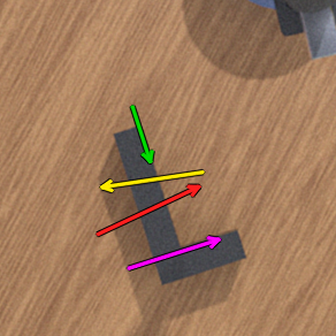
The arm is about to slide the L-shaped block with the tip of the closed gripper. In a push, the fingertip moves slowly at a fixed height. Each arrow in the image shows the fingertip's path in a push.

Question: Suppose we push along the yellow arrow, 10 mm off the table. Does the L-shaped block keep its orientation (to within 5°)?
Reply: No.
